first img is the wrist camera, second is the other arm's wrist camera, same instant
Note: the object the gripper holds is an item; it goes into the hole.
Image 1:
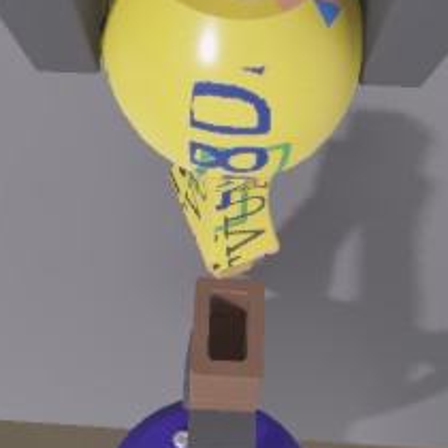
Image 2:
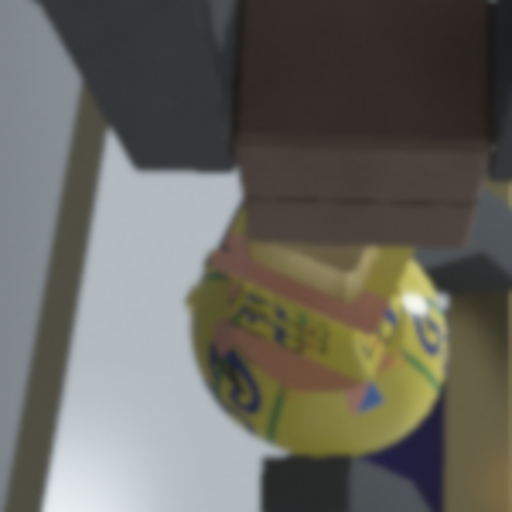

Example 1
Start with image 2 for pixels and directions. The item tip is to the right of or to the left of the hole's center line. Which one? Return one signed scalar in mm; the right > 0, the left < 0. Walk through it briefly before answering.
Tip at [311, 225], hole at [360, 176]
Gap along the axis ≈ 22.6 mm
Pushed straight in, it lands at [305, 151]
Its miss has a component of 54.5 px to the left
Scale that way ≈ 10.57 px/mm
Offset = 54.5 / 10.57 = 5.2 mm
Answer: -5.2
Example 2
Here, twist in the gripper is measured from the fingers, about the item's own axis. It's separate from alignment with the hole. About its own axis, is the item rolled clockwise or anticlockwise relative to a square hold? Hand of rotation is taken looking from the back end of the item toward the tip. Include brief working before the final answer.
Across its tip, its midline runs from [256, 201] to [366, 249]
Square in the fingers, that would run from [250, 223] to [371, 227]
So it's rolled about 23° anticlockwise
Answer: anticlockwise
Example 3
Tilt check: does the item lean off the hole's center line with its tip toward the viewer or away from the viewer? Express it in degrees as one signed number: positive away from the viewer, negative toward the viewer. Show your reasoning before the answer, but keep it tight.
Tip at [311, 225]
50 mm back along its center line: [318, 330]
If it were straight, that would be at [318, 336]
The difference has a component of 6.2 px away from the viewer
At about 6.87 px/mm, that's 6.2 / 6.87 = 0.9 mm
Its back end leans asin(0.9 / 50) = 1° that way, so its tip points toward the viewer
Answer: -1
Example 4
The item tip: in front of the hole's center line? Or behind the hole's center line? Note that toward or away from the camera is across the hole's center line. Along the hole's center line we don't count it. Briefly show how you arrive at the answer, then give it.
Image 2: tip at [311, 225], hole at [360, 176]
Image 1: tip at [221, 242], hole at [228, 325]
Let g be the gap along the axis, d the offset away from image 2's camera, and s the offset to the right in image 2
s ≈ -5.2 mm
In image 2 it looks 5.5 mm out along the axis: 0.34 g - 0.94 d - 0.05 s = 5.5
In image 1 it looks 14.2 mm out along the axis: 0.42 g - 0.01 d - 0.91 s = 14.2
Solving: g = 22.6 mm, d = 2.6 mm
Answer: behind
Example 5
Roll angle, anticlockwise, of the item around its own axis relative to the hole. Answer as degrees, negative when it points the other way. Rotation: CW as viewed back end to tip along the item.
23
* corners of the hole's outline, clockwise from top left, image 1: [210, 291], [248, 293], [247, 361], [207, 359]
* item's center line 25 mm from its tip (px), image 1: [225, 163]
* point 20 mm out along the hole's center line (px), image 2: [359, 241]
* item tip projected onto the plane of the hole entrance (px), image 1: [217, 299]
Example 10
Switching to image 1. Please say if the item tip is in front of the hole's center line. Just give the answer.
no
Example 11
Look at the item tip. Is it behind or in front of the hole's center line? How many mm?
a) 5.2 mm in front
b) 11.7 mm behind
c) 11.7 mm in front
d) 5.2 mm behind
d
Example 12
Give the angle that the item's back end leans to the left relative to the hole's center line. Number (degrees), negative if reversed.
1
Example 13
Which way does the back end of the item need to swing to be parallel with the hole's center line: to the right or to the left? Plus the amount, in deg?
1° right
